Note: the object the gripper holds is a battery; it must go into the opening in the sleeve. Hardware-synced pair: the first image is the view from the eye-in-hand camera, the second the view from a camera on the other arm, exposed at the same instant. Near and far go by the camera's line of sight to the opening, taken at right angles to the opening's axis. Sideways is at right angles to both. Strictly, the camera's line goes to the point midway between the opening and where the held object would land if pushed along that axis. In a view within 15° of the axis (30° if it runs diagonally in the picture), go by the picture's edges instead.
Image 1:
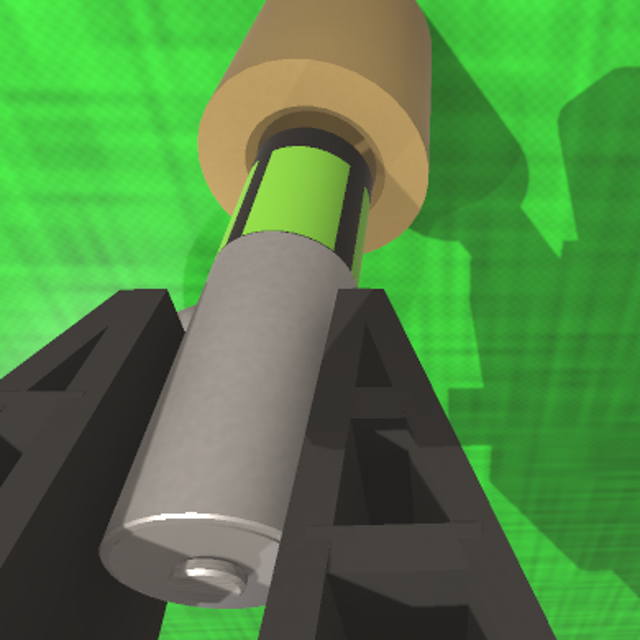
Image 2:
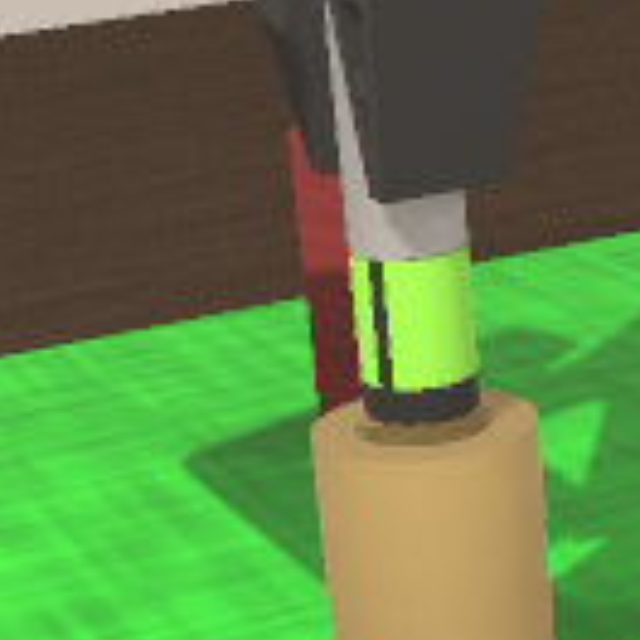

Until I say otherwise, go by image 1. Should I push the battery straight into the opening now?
Yes. It's lined up and straight, so slide it straight in.
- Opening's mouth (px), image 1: (316, 170)
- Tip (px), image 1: (314, 179)
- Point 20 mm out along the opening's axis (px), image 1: (289, 272)
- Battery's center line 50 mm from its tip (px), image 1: (211, 571)
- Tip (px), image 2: (422, 408)
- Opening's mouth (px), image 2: (424, 423)
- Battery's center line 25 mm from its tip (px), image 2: (404, 208)
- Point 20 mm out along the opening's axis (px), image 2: (409, 265)
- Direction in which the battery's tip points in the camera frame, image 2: [0.08, 0.90, 0.42]
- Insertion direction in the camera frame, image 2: [0.08, 0.90, 0.42]
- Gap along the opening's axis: 2.0 mm
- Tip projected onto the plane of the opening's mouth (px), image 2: (424, 423)
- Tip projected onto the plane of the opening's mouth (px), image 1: (316, 170)
